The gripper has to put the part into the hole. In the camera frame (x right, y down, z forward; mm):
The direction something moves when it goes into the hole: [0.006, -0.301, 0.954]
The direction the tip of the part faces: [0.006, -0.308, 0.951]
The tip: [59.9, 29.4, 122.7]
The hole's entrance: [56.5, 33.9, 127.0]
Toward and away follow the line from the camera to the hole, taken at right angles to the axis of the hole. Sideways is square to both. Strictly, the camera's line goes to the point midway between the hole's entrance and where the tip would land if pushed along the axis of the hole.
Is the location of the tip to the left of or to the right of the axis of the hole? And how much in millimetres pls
Right, 6.3 mm

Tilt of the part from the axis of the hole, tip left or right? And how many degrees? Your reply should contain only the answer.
0°

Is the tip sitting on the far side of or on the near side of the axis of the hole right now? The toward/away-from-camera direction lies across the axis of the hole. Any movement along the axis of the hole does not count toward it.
Near side
